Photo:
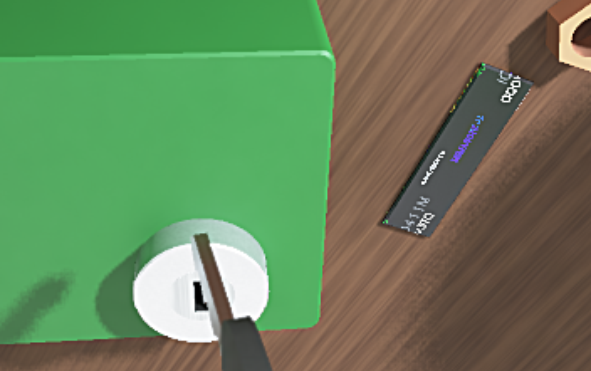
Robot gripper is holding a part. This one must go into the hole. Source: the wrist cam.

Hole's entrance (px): [201, 296]
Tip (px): [197, 241]
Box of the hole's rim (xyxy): [193, 280, 209, 311]
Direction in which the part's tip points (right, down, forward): [-0.28, -0.53, 0.80]
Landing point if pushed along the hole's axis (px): [197, 187]
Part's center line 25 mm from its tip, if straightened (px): [197, 353]
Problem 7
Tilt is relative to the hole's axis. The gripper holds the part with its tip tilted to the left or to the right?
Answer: The tip is tilted to the left.
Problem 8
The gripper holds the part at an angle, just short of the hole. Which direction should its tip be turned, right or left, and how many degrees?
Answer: Right, 10.7 degrees
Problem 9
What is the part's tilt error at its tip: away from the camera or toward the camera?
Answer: The tip is off by 1.6° away from the camera.
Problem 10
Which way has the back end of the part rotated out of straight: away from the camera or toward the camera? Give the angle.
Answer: Toward the camera, 1.6°
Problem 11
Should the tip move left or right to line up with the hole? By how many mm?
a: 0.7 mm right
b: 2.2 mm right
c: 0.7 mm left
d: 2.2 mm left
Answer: a
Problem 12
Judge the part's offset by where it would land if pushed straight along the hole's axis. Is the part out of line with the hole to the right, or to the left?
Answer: left
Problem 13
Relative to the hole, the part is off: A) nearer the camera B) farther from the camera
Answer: A
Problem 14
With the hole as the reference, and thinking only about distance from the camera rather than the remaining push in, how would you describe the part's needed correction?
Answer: Further from the camera
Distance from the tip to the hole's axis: 28.2 mm
